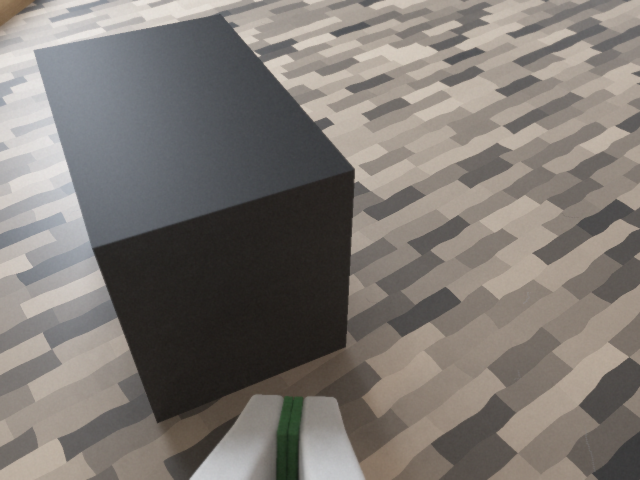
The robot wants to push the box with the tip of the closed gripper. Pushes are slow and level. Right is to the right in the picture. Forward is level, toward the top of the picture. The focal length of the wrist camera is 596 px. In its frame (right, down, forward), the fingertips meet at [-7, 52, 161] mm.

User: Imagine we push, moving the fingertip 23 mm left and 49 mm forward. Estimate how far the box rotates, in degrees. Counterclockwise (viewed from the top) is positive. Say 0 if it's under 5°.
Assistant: 0
